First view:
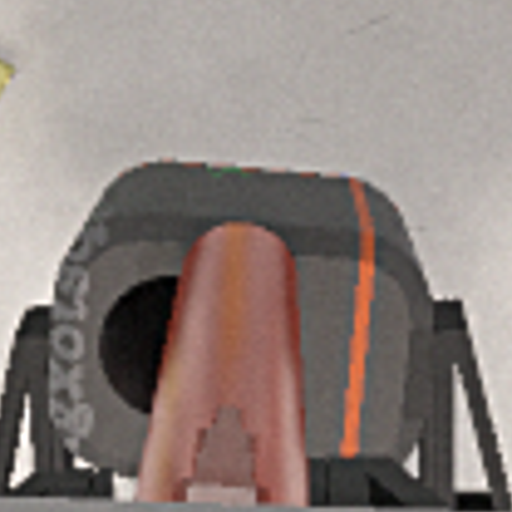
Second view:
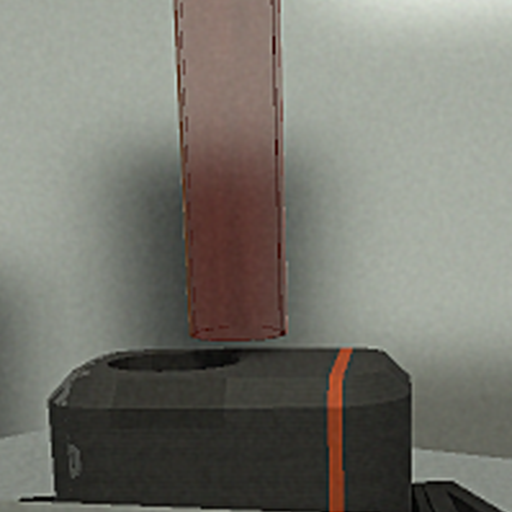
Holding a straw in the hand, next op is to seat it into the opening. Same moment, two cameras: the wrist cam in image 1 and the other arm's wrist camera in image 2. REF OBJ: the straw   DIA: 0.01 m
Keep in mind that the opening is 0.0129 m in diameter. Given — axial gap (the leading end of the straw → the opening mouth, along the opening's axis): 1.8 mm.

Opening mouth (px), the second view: [175, 361]
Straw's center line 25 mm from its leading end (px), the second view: [229, 71]
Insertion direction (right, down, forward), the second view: [0.02, 0.97, 0.24]
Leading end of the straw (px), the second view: [238, 333]
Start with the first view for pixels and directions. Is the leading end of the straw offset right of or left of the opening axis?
Right
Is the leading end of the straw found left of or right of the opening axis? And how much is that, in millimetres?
Right, 5.9 mm
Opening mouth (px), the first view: [172, 348]
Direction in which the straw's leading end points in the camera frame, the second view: [0.02, 0.96, 0.27]
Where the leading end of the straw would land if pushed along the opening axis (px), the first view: [239, 277]
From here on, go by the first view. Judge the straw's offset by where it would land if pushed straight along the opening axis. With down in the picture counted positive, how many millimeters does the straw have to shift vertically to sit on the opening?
6.2 mm
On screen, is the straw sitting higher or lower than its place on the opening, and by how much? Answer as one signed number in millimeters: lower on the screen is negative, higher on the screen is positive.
+6.2 mm
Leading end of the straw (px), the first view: [239, 280]
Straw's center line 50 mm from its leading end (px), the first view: [227, 433]
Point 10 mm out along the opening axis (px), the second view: [169, 255]
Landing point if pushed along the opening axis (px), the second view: [239, 351]
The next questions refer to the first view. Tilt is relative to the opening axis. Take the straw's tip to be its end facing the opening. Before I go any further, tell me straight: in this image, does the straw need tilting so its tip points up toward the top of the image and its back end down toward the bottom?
No
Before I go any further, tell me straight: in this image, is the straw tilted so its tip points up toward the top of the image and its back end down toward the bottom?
Yes
